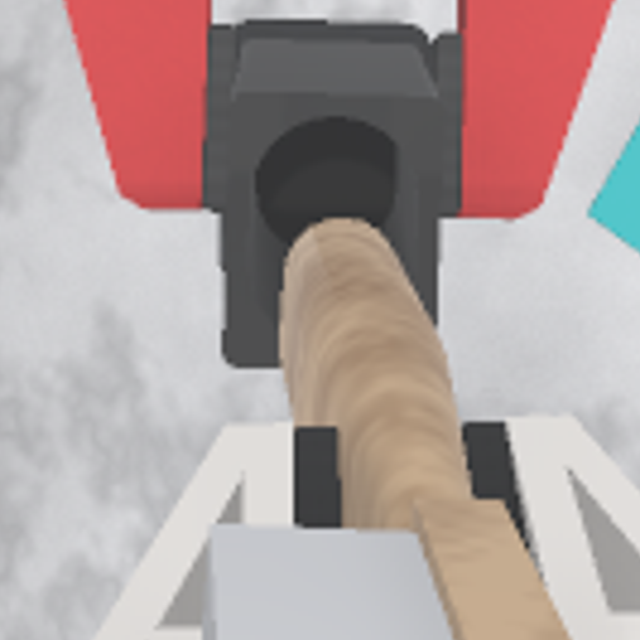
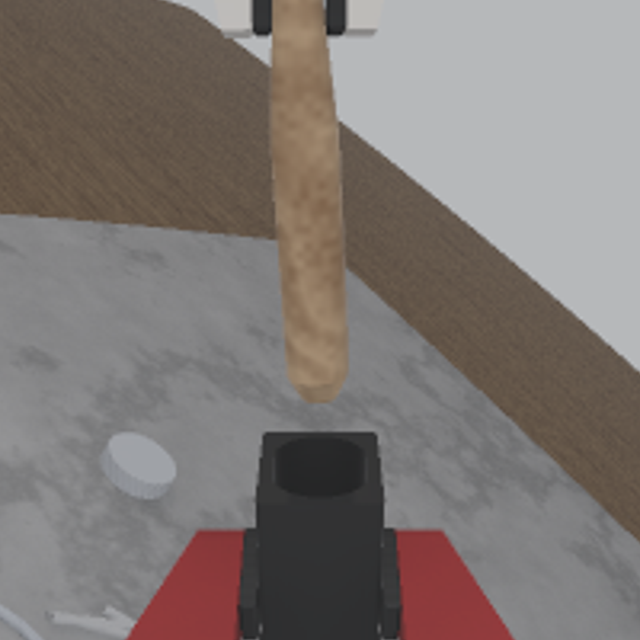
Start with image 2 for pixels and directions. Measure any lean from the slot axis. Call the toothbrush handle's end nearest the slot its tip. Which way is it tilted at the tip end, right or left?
right
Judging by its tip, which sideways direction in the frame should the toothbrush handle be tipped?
Left
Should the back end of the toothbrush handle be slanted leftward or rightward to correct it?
It should be slanted rightward.
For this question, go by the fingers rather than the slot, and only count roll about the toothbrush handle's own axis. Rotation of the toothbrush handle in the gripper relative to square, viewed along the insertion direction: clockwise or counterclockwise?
Clockwise
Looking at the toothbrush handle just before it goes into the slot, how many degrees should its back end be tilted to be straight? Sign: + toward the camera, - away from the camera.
-2°
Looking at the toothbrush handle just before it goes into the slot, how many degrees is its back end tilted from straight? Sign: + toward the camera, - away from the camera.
+2°
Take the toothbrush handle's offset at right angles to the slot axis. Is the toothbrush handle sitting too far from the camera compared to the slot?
Yes
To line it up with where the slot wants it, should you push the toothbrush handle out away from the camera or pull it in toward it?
Pull in
